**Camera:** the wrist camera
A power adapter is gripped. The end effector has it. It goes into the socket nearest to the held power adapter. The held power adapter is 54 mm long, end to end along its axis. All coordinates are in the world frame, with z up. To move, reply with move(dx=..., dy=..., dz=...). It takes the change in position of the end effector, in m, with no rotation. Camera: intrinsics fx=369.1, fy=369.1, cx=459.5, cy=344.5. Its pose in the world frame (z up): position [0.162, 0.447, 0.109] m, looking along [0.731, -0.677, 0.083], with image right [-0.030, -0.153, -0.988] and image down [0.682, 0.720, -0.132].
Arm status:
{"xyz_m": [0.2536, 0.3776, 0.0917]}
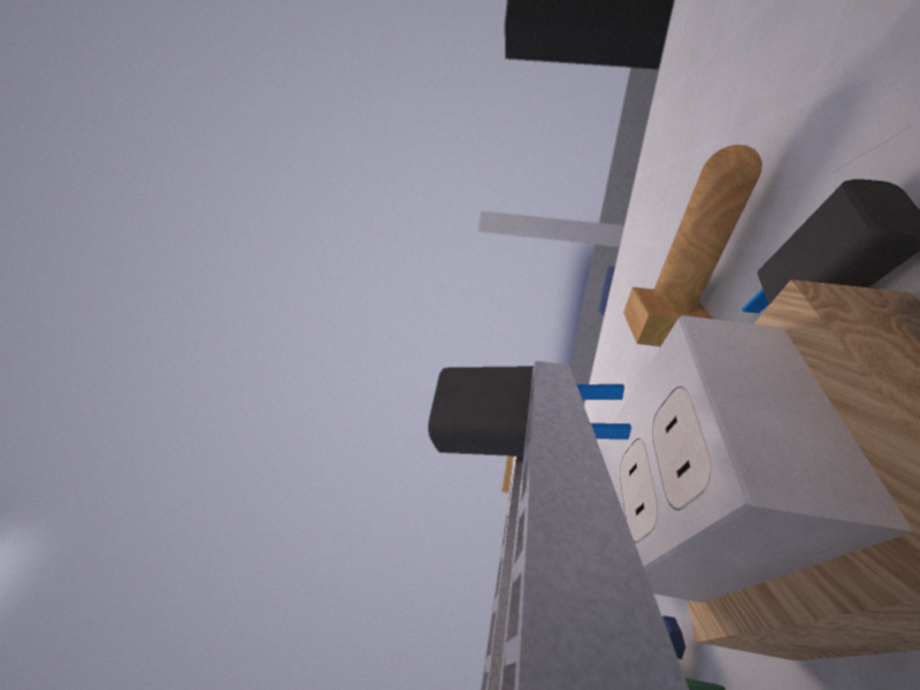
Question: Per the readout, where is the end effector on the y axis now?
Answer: 0.3776
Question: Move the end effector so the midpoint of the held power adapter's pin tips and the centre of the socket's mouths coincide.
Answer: move(dx=0.0004, dy=0.0085, dz=-0.0115)
